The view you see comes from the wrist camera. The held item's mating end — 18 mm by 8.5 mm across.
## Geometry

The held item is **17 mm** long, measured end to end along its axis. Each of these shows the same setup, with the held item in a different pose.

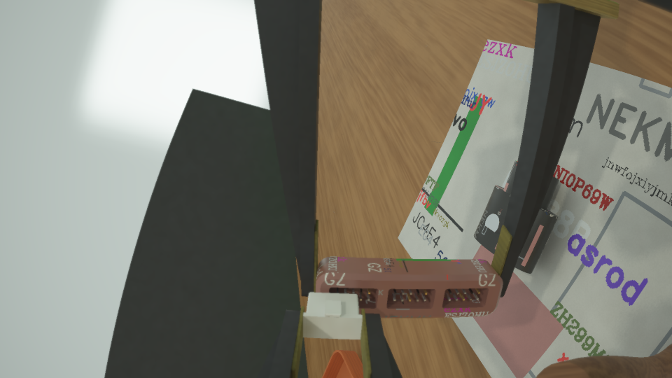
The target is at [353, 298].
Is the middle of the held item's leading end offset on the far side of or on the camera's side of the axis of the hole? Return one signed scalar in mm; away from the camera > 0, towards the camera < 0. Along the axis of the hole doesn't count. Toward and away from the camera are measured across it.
1

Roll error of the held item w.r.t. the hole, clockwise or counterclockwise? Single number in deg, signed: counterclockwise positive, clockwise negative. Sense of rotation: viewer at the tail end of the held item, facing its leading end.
0

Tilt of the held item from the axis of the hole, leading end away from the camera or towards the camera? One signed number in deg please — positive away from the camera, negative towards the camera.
0

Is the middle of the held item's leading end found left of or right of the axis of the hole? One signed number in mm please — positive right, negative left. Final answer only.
-8

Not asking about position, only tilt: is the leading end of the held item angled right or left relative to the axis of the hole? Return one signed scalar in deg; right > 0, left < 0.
0

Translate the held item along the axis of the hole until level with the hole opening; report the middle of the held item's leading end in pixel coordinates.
[332, 300]

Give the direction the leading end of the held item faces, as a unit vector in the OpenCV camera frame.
[0.01, -0.25, 0.97]

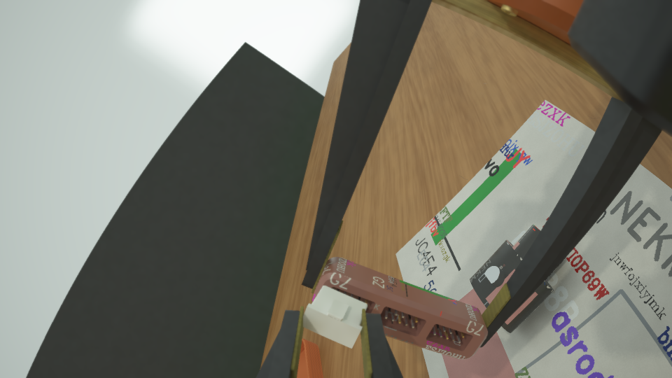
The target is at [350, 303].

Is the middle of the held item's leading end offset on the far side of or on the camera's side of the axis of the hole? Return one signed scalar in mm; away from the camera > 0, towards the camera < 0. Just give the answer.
-3

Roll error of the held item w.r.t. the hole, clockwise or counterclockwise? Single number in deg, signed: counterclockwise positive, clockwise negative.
2

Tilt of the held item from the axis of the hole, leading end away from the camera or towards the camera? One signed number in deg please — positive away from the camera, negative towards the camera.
-1

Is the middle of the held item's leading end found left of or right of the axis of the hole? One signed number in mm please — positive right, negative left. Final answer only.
-3

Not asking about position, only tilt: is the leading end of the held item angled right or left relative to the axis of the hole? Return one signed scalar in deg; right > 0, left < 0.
9

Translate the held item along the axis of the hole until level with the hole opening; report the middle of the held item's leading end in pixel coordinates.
[343, 295]

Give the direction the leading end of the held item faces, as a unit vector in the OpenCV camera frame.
[0.27, -0.25, 0.93]

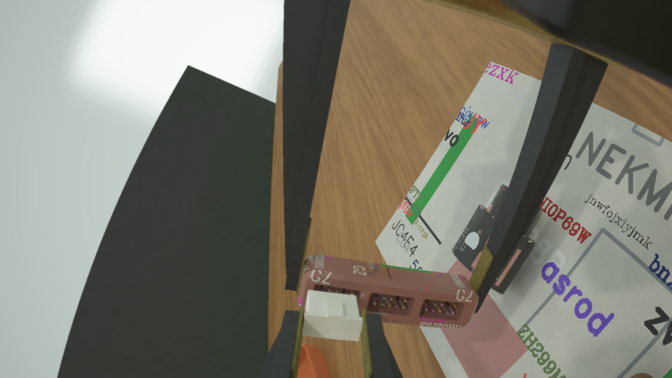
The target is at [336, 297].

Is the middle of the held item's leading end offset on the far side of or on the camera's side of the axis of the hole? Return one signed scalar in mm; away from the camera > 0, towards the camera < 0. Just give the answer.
-2

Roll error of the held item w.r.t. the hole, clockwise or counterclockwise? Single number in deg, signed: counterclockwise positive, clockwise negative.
1

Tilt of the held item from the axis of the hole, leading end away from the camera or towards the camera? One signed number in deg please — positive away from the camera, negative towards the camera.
-1

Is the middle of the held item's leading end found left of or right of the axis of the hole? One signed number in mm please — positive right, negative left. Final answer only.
-2

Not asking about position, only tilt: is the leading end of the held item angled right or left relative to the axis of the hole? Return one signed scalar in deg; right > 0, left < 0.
-2

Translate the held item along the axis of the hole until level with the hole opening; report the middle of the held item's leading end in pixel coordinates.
[330, 293]

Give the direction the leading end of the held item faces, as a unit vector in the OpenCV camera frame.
[-0.04, -0.28, 0.96]

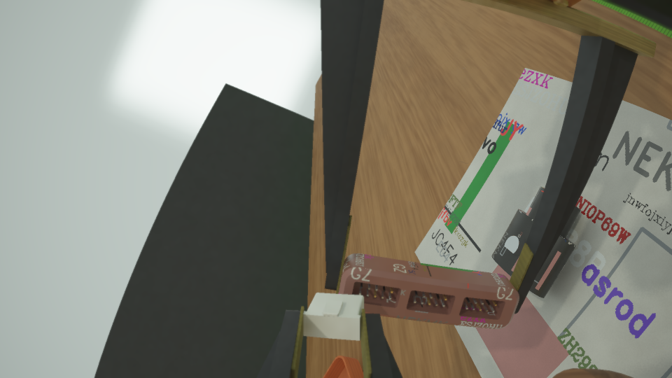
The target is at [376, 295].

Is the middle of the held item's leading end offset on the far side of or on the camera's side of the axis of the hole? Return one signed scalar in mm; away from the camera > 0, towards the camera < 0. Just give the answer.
1

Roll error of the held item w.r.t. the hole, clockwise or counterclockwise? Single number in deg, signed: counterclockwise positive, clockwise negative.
11

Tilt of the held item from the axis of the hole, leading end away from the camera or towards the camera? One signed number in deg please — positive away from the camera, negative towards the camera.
-1

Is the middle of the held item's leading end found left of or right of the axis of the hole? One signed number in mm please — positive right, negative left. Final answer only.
-13

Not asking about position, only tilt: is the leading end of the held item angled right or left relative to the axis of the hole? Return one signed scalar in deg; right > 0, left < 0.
6

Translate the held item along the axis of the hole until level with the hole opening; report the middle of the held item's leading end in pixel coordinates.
[341, 295]

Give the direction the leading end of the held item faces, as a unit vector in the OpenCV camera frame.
[0.20, -0.22, 0.96]

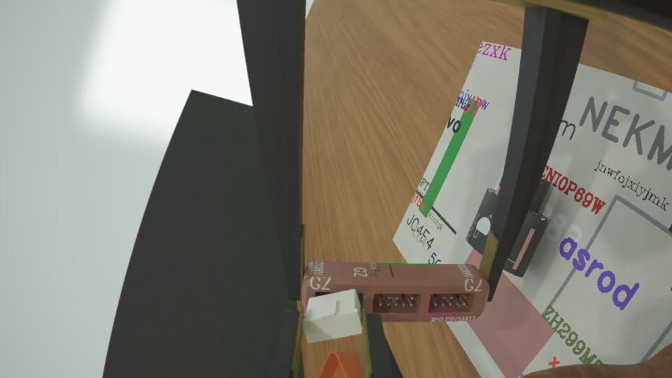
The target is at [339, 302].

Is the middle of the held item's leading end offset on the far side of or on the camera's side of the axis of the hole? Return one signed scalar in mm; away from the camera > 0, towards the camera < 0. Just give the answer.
-1

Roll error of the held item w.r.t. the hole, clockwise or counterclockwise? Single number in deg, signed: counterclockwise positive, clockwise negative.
18

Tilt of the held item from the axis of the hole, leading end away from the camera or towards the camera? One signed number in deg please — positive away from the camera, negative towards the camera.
0

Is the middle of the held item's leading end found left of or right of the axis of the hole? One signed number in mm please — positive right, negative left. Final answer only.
-2

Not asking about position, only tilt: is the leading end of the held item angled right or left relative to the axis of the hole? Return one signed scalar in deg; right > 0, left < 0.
3

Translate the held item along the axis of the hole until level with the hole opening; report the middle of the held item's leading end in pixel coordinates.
[334, 300]

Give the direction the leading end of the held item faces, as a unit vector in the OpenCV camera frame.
[0.06, -0.24, 0.97]

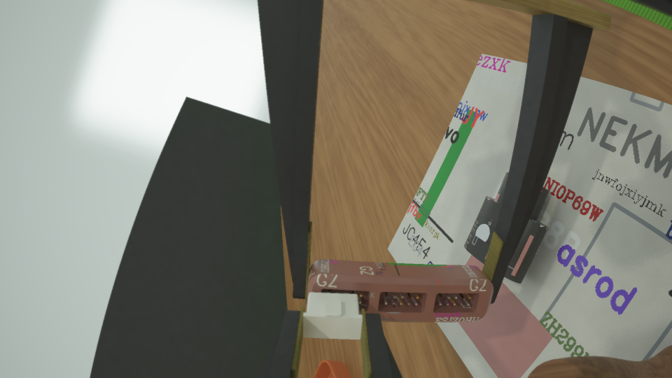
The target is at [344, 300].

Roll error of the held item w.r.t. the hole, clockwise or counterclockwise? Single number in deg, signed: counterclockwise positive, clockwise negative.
2

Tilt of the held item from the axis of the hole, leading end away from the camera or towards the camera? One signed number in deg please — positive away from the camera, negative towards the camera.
-2

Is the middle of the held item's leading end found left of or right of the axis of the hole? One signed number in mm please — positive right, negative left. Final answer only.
-5

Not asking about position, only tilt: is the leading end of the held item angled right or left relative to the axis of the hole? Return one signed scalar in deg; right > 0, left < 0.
1

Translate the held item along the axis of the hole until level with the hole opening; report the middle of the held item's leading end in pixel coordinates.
[332, 300]

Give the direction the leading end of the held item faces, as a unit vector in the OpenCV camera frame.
[0.01, -0.25, 0.97]

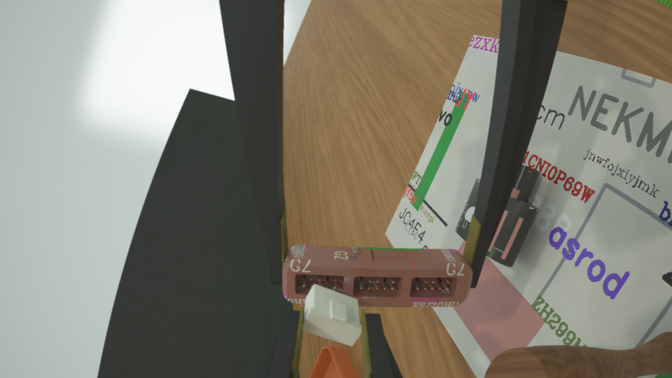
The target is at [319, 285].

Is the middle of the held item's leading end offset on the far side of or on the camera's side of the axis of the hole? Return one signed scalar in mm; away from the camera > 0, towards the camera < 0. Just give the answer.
3

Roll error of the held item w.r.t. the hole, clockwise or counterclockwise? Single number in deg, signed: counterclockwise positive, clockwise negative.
-23

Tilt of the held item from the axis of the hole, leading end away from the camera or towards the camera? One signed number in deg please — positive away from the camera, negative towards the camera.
-7

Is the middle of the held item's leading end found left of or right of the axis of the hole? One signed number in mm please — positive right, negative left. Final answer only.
5

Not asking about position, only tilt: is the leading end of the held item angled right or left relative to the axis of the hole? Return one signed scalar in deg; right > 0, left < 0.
-2

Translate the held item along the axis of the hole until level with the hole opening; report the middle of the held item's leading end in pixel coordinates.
[331, 293]

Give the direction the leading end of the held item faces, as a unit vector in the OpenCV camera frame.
[-0.01, -0.37, 0.93]

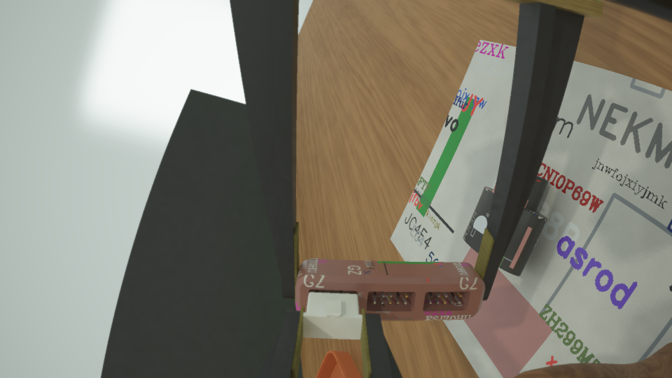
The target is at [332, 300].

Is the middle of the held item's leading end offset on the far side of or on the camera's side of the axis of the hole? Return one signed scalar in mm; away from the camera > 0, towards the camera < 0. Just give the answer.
0

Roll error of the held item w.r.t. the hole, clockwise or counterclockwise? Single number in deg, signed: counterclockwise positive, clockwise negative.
0

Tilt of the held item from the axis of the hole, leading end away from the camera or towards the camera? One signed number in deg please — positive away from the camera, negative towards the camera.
0

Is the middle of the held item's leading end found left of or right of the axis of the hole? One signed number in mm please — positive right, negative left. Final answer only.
0

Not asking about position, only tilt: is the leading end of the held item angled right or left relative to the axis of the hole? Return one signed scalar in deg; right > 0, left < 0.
0

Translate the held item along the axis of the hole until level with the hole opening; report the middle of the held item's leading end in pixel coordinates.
[332, 300]

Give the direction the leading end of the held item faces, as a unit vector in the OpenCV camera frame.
[0.01, -0.25, 0.97]
